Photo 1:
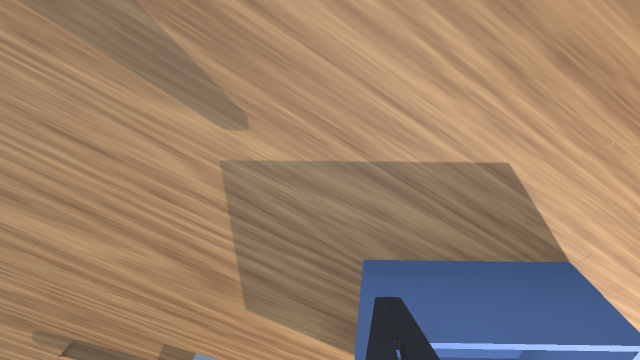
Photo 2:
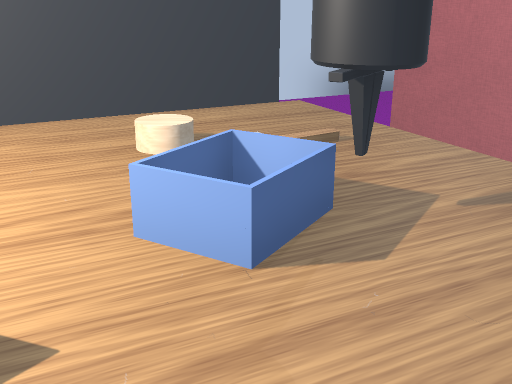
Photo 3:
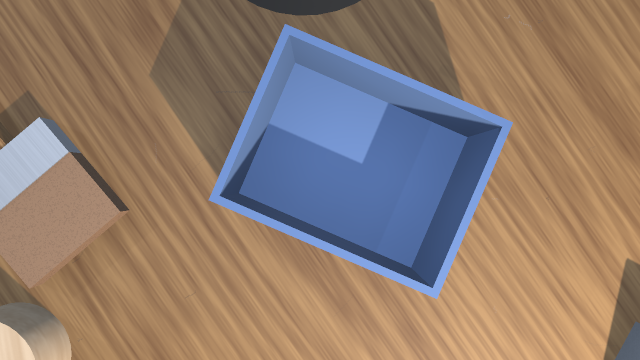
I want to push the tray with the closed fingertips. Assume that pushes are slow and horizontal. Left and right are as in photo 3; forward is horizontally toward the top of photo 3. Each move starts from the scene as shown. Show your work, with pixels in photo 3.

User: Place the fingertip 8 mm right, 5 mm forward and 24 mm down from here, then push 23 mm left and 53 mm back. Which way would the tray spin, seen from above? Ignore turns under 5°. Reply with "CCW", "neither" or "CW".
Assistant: Center of mass: (355, 164)
Path: (324, 1) to (282, 96)
Looking along the push, its line passes 51 mm right of the center of mass.
Pushing on the right turns it counterclockwise.
Answer: CCW

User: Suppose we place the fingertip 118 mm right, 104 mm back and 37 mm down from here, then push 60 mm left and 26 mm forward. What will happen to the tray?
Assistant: Center of mass: (355, 164)
Path: (515, 199) to (411, 154)
Looking along the push, its line passes 19 mm right of the center of mass.
Pushing on the right turns it counterclockwise.
Answer: It slides, and turns counterclockwise by about 10° (seen from above).

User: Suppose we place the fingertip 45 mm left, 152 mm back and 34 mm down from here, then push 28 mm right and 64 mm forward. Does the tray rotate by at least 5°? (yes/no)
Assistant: Center of mass: (355, 164)
Path: (232, 282) to (281, 171)
Looking along the push, its line passes 37 mm left of the center of mass.
Pushing on the left turns it clockwise.
Answer: yes
